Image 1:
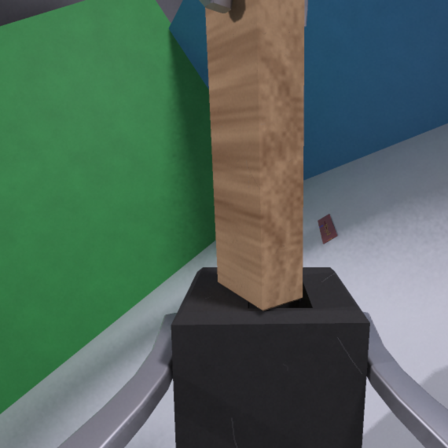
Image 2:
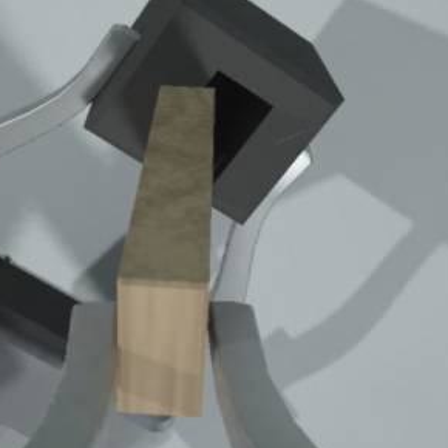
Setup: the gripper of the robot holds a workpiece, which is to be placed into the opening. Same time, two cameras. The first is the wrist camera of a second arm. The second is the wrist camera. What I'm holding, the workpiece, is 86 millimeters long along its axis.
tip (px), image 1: (257,291)
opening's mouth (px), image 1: (277,289)
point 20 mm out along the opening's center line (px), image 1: (278,225)
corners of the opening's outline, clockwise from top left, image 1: (249,274), (300,274), (312,307), (247,308)
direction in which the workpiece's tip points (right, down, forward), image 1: [0.01, 0.98, 0.22]
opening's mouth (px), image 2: (212,132)
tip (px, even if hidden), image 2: (185,132)
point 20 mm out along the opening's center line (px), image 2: (215,164)
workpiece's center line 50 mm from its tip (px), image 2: (174,231)
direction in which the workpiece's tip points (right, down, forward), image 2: [0.06, -0.38, 0.92]
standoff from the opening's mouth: 1 mm
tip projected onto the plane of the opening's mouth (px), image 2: (185,131)
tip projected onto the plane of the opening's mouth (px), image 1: (257,293)
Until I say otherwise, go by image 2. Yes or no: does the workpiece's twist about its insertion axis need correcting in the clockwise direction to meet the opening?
Yes
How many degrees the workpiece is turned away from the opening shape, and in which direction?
32° counterclockwise
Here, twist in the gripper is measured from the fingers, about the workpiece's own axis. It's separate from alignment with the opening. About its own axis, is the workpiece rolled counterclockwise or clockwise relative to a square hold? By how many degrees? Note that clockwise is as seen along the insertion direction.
0°
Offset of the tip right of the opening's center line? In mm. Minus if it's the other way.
-7
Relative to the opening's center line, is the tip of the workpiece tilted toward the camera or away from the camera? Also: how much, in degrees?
toward, 1°
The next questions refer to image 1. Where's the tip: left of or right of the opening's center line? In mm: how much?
left, 6 mm
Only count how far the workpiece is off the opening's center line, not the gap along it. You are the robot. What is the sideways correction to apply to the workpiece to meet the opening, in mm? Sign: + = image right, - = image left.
+6 mm
